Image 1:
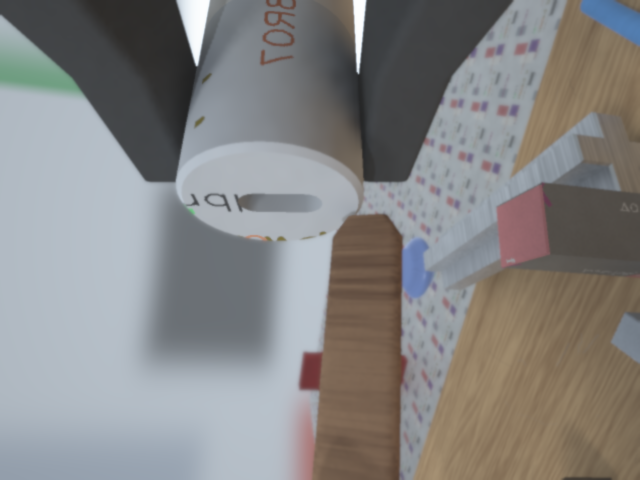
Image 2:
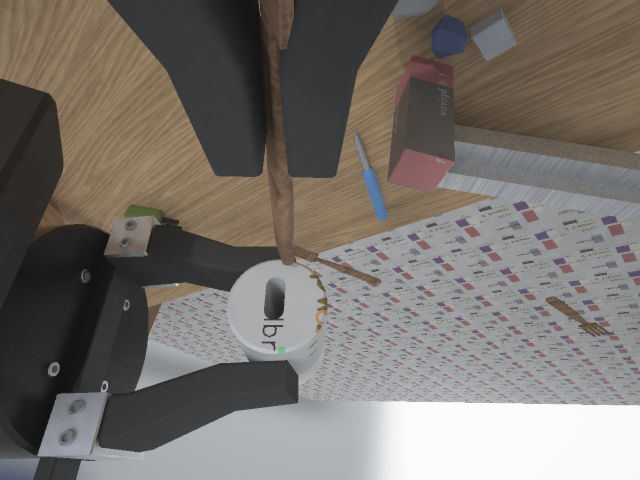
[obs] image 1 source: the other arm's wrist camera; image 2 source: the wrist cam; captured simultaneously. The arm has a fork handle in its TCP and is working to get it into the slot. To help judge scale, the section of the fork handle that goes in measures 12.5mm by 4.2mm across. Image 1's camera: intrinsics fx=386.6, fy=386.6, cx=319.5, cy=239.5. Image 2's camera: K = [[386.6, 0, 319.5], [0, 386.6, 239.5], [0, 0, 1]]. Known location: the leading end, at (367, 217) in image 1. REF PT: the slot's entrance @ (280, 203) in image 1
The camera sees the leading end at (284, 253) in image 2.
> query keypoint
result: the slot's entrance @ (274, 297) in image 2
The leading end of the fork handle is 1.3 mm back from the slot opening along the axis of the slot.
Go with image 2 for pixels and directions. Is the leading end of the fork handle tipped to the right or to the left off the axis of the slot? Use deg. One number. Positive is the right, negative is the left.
-1
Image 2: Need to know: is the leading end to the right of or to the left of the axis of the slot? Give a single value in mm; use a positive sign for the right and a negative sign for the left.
6
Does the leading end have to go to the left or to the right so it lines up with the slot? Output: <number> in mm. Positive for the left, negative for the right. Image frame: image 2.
6
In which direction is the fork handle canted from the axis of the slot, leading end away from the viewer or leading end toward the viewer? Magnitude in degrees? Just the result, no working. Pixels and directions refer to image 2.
Away, 5°
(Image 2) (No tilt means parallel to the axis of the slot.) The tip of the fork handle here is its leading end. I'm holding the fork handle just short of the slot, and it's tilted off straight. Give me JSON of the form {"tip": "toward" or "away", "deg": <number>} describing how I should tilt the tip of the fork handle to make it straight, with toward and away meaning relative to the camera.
{"tip": "toward", "deg": 5}
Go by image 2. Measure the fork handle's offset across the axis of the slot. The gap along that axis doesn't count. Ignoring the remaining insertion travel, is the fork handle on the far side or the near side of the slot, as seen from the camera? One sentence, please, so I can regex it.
It is on the far side.
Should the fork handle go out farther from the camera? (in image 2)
No
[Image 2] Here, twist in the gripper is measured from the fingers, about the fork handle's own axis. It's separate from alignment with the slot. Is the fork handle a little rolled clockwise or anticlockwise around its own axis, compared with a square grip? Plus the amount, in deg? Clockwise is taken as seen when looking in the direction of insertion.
Anticlockwise, 19°
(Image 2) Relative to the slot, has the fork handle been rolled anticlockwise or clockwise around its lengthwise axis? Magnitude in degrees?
Anticlockwise, 19°
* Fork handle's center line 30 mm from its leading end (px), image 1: (359, 395)
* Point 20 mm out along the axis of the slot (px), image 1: (274, 316)
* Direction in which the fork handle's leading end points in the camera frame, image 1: [0.09, -0.92, 0.37]
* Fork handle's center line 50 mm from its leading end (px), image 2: (279, 161)
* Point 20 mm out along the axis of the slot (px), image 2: (268, 269)
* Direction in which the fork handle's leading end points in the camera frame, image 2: [-0.06, 0.45, 0.89]
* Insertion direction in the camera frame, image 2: [-0.01, 0.53, 0.85]
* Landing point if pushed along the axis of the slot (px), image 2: (285, 255)
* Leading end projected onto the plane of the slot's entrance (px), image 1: (367, 211)
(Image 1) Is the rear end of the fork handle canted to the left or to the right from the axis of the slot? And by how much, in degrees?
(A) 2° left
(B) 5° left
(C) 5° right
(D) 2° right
B
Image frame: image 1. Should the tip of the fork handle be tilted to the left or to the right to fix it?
The tip should be tilted to the left.
